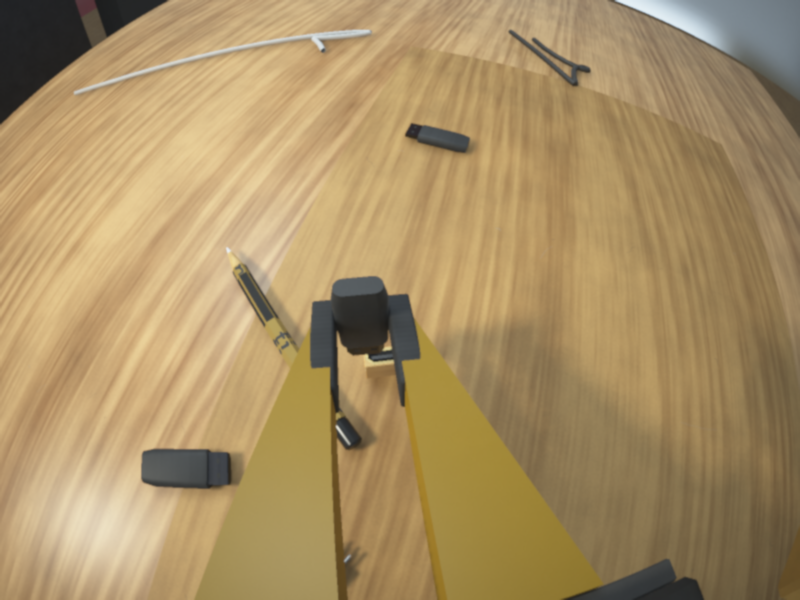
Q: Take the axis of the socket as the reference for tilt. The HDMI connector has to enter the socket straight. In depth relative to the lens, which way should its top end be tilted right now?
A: Toward the lens
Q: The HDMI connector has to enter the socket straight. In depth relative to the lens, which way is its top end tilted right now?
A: Away from the lens
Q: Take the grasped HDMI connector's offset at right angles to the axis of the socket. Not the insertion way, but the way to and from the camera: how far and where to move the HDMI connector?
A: 3.4 mm farther from the camera
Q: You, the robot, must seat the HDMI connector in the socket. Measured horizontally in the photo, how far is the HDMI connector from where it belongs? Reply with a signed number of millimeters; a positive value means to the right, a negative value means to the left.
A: -7.5 mm
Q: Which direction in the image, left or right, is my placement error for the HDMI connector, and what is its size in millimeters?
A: Left, 7.5 mm
